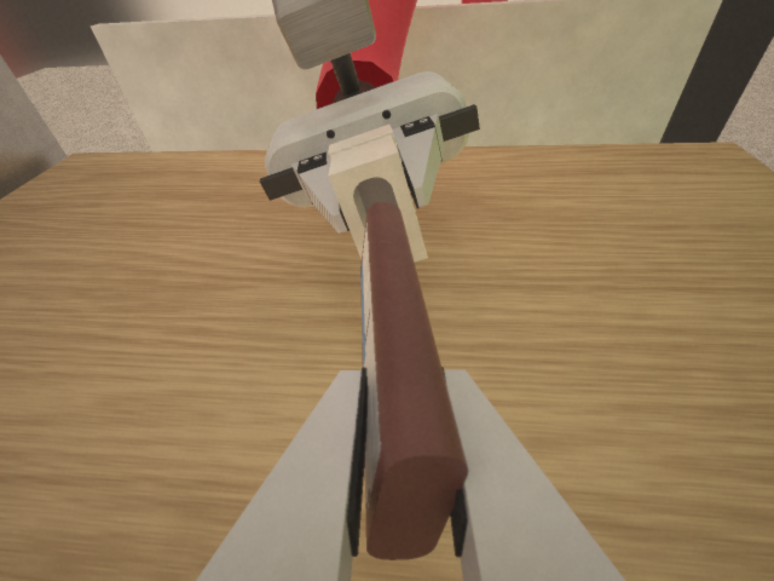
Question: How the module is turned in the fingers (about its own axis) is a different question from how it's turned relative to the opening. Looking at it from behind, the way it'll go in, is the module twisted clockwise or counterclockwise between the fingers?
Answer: clockwise

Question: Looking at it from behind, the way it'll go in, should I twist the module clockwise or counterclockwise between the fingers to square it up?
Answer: counterclockwise

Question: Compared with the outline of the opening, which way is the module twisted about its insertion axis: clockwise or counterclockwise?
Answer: It's twisted clockwise.

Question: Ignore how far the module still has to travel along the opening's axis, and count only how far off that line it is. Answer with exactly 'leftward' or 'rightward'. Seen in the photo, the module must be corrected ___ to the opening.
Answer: rightward

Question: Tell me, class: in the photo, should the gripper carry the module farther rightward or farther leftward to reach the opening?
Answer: It should carry it farther rightward.
